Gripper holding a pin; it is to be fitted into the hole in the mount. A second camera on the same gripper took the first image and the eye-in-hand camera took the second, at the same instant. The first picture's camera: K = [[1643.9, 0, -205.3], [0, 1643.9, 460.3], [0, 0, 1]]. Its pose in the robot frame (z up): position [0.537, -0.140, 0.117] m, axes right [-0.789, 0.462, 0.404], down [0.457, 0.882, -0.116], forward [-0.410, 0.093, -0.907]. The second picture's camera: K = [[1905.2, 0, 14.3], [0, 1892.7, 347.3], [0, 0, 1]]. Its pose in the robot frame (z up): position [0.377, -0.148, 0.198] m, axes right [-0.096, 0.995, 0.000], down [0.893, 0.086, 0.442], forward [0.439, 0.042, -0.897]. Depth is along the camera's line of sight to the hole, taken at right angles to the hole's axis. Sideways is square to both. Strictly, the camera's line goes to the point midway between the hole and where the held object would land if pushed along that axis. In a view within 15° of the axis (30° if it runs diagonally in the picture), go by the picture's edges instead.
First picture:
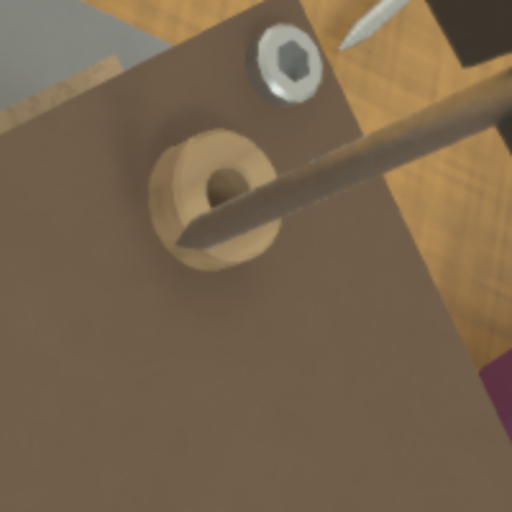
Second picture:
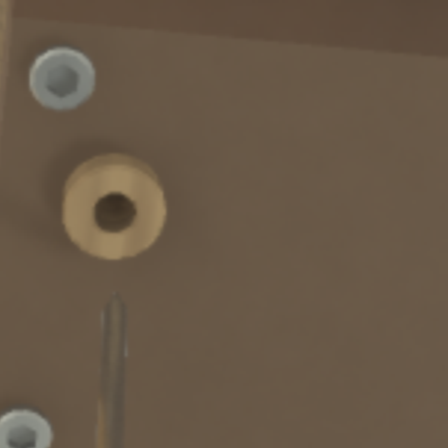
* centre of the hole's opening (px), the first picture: (232, 193)
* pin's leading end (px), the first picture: (177, 244)
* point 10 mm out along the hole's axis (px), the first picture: (322, 157)
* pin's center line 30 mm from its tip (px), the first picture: (430, 129)
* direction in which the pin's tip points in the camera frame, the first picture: [-0.26, 0.09, 0.96]
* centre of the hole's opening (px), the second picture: (114, 214)
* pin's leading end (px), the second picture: (116, 292)
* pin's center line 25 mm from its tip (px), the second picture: (110, 438)
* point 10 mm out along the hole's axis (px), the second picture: (119, 252)
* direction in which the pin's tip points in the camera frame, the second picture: [0.07, -0.57, 0.82]
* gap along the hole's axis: 1.5 mm
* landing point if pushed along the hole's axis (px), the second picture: (115, 286)
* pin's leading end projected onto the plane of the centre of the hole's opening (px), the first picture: (165, 249)

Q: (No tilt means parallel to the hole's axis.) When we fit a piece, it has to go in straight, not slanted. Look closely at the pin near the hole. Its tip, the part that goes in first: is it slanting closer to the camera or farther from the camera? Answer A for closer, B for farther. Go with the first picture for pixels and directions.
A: B

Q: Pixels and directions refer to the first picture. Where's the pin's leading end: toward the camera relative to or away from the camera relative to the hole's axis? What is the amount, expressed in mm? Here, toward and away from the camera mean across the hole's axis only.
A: toward, 7.9 mm
